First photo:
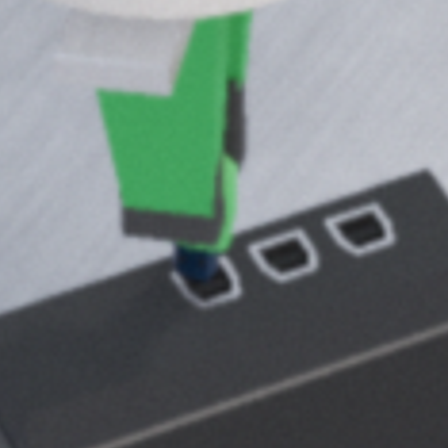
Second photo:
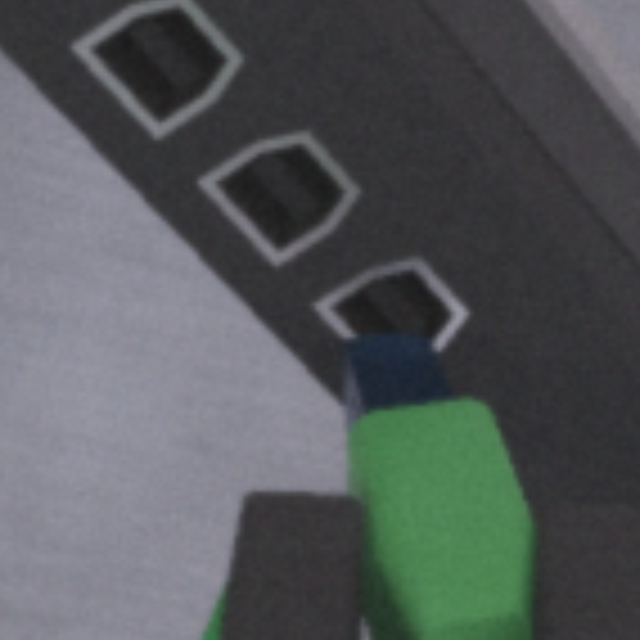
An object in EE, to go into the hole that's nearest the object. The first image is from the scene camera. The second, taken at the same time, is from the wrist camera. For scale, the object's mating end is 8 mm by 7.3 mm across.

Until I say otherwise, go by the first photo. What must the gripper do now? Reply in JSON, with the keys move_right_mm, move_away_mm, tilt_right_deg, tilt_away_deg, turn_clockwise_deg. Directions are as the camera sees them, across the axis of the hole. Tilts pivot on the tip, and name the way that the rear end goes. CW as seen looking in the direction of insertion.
{"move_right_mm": 2.3, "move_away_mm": -1.4, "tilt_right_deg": -1, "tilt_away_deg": 8, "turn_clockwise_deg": -36}
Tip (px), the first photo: (195, 262)
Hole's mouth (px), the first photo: (209, 283)
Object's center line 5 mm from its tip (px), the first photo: (196, 246)
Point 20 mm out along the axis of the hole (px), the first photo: (207, 205)
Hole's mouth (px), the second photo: (396, 315)
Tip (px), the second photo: (387, 372)
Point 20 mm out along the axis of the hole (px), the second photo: (412, 496)
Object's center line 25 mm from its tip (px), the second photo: (457, 607)
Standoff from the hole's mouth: 3.9 mm
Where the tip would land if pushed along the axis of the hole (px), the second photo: (385, 340)
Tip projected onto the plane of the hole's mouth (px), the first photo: (196, 277)

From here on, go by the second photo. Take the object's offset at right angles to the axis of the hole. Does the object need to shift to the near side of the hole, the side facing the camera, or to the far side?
near

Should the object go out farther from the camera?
No
